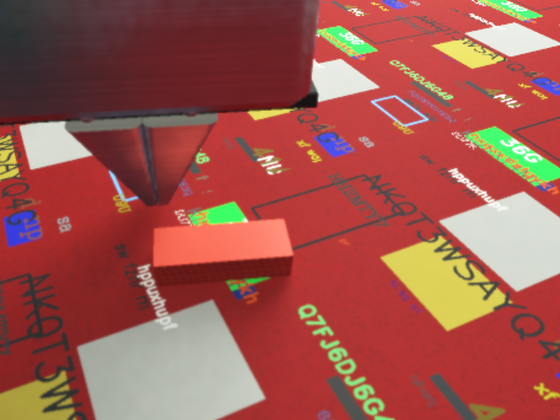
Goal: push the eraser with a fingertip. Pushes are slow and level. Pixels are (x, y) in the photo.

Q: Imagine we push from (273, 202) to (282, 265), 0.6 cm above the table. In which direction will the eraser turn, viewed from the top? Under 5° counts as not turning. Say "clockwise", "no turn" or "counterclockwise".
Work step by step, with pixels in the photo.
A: In the photo, it goes mostly down.
The center of mass is at (222, 251).
The push's line passes right of the center of mass.
Pushing down, right of the center of mass, turns it clockwise.
Answer: clockwise
